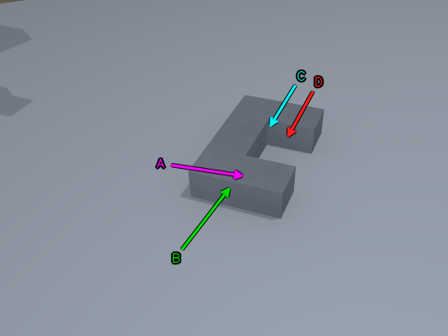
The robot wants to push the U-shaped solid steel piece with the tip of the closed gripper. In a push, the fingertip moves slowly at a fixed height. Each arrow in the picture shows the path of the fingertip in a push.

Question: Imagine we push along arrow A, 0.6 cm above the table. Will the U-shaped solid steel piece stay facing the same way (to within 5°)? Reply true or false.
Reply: false
